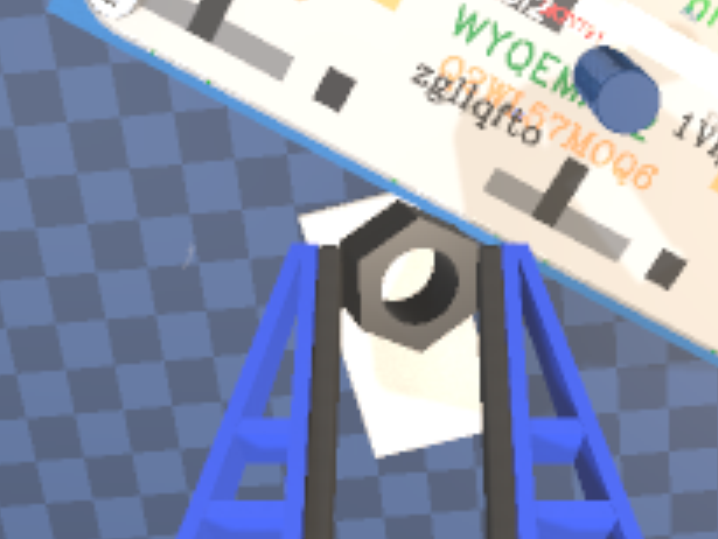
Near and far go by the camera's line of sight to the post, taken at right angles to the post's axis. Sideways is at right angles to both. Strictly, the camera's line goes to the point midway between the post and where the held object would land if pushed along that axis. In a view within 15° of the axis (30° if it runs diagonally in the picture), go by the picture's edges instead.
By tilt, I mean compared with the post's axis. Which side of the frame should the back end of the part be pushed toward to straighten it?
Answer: Left
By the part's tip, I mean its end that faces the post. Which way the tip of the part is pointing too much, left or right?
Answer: It points too much to the left.
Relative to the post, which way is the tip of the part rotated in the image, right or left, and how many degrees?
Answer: Left, 19 degrees
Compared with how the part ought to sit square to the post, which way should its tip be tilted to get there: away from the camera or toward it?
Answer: Away from the camera
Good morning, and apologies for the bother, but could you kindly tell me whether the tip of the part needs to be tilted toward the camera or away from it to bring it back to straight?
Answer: Away
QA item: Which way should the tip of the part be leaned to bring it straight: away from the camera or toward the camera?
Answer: The tip should be leaned 8° away from the camera.
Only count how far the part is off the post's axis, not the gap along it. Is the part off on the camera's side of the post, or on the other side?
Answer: the other side
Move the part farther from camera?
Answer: No
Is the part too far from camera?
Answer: Yes
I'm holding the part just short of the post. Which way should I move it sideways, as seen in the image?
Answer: Right.
